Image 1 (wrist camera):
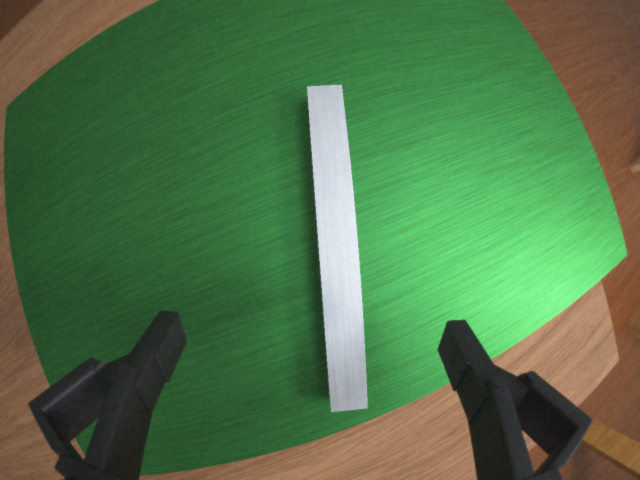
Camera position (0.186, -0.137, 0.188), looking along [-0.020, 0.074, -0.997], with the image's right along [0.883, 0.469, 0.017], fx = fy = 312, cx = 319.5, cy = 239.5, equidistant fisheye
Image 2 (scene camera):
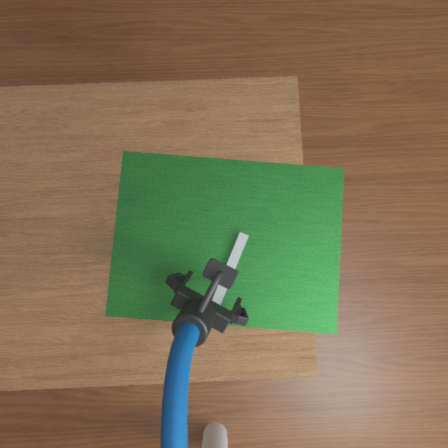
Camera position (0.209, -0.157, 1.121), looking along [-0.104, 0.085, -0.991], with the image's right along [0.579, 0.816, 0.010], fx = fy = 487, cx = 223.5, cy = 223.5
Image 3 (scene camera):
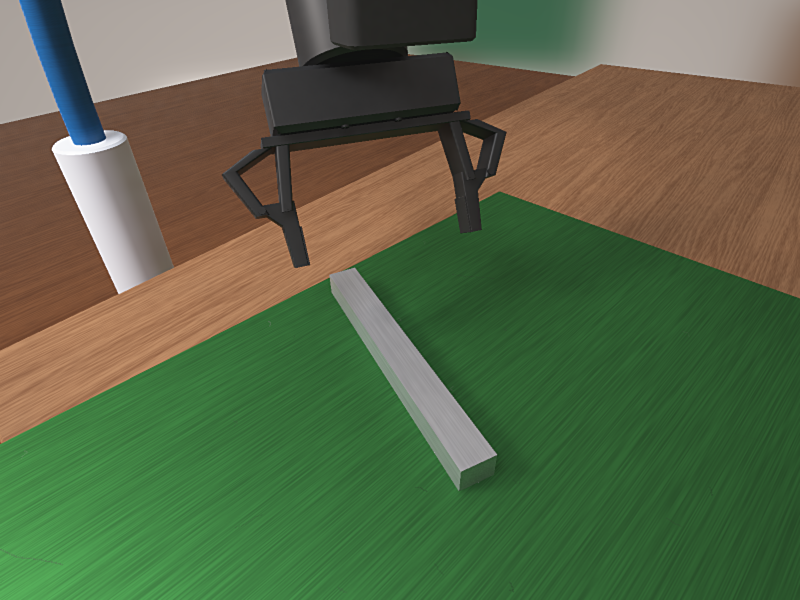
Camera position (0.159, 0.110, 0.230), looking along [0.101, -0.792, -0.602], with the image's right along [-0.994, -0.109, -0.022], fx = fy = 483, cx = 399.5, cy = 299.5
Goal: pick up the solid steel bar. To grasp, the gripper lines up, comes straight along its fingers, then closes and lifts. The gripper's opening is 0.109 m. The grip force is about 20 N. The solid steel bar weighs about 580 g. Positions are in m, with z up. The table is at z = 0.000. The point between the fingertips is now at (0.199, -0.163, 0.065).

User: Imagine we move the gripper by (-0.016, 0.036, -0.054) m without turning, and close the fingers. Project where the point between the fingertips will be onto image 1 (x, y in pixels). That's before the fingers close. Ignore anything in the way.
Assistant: (317, 246)

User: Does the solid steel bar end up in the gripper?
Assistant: Yes.
